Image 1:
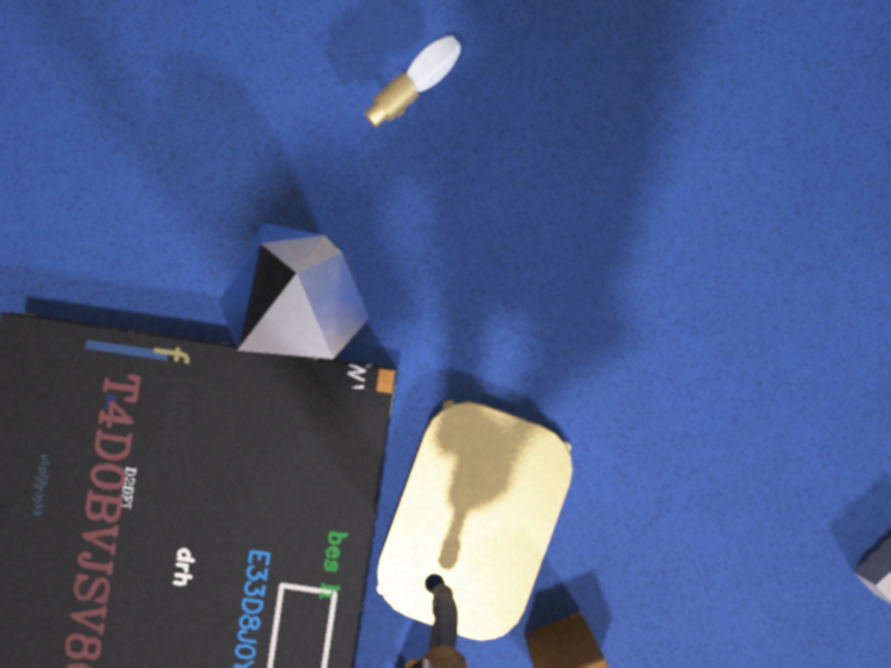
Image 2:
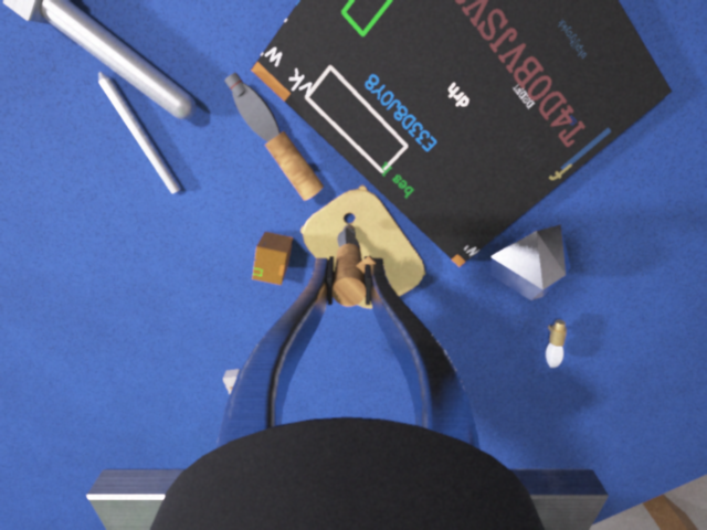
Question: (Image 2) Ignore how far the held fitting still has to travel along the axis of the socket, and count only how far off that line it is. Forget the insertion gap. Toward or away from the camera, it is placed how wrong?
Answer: Too far away from the camera
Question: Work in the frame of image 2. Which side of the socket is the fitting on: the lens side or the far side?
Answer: the far side
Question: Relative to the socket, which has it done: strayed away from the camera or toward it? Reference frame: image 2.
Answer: away
